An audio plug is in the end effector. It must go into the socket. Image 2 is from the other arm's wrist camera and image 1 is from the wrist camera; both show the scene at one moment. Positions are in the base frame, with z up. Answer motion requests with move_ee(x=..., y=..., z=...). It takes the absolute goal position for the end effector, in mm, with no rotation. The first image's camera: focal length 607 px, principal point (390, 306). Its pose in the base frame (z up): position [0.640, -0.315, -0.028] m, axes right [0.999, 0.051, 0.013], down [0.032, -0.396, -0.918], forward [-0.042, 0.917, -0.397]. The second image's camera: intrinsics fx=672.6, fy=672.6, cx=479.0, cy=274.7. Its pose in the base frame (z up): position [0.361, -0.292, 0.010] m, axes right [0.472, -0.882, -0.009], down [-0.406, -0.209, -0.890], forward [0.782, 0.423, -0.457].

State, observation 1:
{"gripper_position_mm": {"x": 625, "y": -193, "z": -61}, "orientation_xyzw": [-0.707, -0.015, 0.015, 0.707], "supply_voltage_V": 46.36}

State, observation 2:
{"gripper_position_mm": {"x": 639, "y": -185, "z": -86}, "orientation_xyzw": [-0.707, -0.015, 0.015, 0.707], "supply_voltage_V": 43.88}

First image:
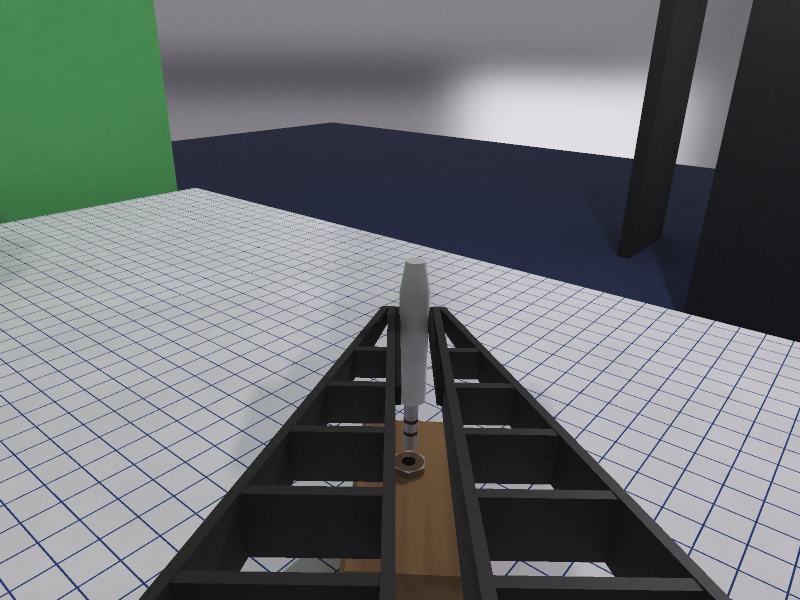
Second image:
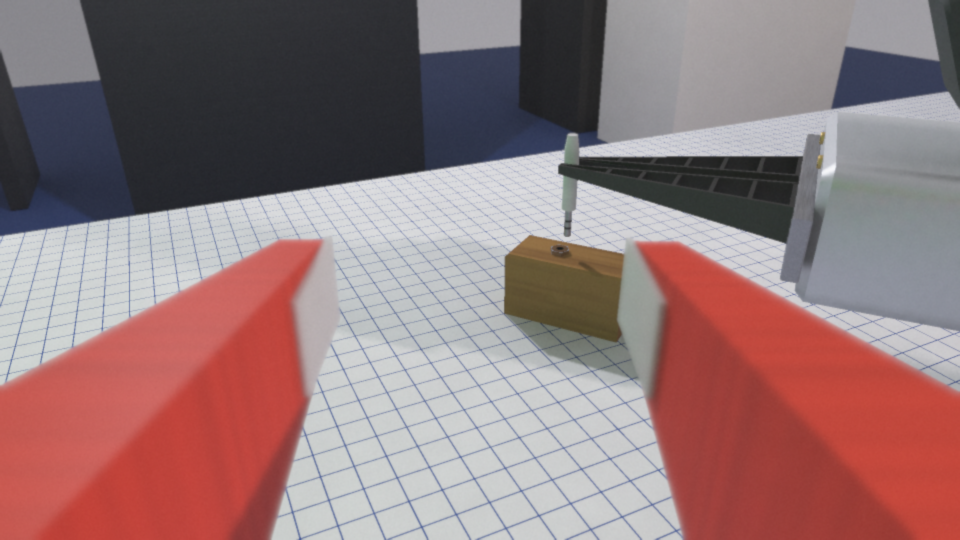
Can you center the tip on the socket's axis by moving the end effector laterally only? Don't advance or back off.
move_ee(x=639, y=-182, z=-86)
